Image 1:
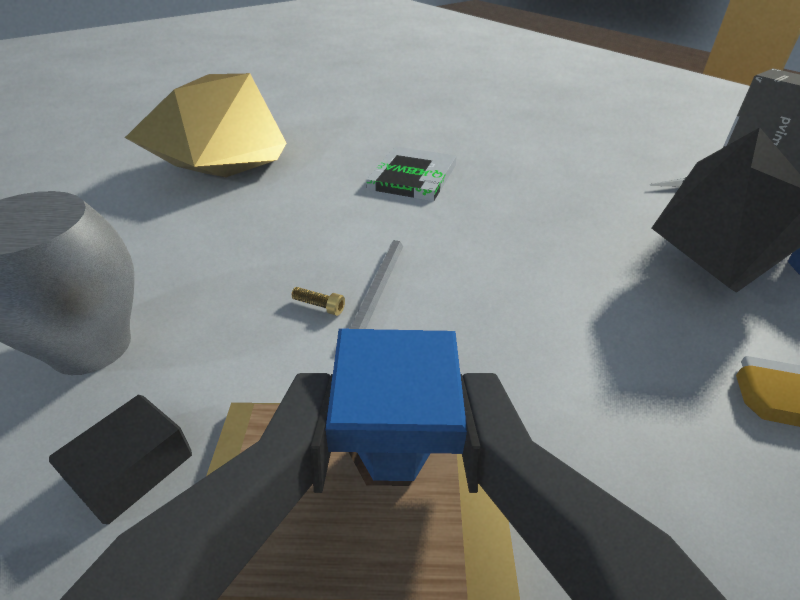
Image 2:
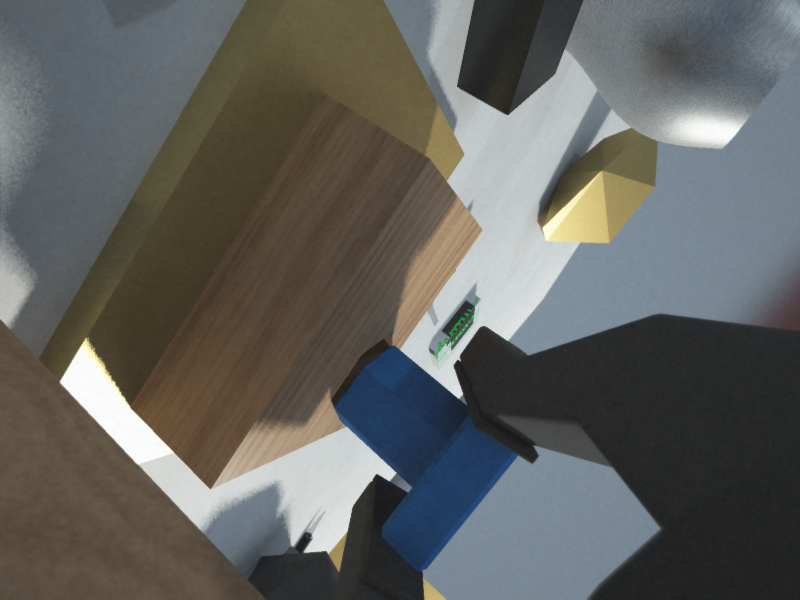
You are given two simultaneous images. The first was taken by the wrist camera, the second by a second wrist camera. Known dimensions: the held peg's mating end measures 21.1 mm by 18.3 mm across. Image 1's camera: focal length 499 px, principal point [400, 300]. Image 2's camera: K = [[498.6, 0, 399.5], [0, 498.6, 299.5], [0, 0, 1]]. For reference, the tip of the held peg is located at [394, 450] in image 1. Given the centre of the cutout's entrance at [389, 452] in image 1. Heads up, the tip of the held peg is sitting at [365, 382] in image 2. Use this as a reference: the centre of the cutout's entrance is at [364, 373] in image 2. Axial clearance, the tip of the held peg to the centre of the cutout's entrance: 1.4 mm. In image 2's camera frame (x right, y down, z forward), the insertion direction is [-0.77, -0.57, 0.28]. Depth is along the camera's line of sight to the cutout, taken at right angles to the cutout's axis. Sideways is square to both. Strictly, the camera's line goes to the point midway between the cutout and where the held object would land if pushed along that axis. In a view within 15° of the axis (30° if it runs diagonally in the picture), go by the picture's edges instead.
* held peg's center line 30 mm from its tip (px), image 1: [396, 380]
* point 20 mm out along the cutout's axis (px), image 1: [387, 407]
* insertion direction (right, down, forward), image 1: [0.00, 0.76, 0.65]
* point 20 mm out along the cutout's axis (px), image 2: [436, 431]
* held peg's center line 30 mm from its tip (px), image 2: [474, 477]
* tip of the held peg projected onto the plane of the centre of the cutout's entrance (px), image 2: [360, 378]
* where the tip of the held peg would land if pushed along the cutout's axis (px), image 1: [394, 453]
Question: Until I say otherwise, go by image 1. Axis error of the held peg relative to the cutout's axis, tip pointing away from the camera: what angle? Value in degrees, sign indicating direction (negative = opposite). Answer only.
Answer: 1
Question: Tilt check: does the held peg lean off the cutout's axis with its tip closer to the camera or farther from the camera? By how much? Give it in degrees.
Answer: farther, 1°
